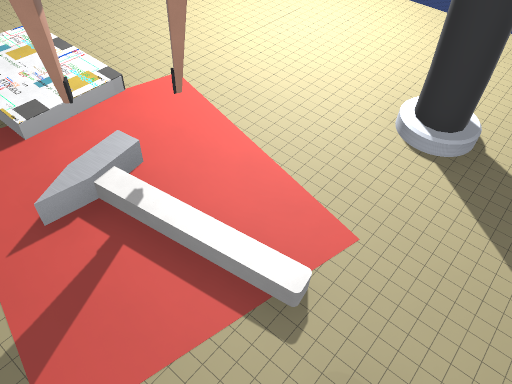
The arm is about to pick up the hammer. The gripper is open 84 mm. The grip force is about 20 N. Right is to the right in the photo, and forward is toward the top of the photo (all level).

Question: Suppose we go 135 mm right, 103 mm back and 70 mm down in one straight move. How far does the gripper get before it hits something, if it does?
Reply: About 157 mm
